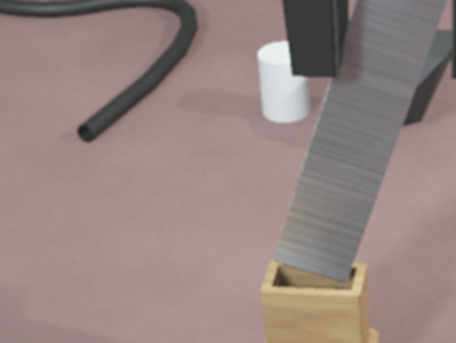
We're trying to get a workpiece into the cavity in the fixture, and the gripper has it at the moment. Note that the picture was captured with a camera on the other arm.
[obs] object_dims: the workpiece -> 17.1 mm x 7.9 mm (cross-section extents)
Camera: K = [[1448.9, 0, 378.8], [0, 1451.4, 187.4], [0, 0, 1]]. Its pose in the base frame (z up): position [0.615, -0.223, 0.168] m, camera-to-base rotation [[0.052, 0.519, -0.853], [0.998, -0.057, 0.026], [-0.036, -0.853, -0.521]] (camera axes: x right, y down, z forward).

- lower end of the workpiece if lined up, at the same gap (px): (313, 265)
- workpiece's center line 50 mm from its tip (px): (378, 67)

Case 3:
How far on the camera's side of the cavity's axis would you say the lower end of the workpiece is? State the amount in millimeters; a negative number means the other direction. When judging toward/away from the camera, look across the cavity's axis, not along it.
-0.6
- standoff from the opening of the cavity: 3.1 mm
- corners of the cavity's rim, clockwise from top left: (278, 264), (357, 267), (351, 290), (270, 287)
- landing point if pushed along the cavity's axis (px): (311, 276)

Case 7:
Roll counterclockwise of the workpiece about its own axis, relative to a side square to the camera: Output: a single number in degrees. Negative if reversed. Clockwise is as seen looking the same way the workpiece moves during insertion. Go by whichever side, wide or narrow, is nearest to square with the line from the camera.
4
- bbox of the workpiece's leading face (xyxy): [274, 247, 346, 282]

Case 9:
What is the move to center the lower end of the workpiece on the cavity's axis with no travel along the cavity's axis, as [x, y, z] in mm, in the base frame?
[0.5, 0.6, 0.0]

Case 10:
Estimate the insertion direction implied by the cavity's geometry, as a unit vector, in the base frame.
[0.00, 0.00, -1.00]

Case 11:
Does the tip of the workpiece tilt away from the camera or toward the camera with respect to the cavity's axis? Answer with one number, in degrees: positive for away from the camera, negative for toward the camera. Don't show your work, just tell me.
-2

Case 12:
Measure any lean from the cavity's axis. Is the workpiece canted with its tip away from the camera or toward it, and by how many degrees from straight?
Tip toward the camera, 2°

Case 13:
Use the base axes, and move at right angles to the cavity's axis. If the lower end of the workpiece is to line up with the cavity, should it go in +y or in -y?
+y
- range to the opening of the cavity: 32.7 cm

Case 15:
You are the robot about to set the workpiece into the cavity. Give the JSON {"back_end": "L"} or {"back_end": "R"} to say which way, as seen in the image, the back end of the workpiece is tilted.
{"back_end": "R"}
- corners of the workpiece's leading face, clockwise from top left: (278, 247), (346, 267), (343, 282), (274, 261)
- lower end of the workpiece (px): (310, 264)
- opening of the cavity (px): (314, 277)
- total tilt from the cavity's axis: 20°
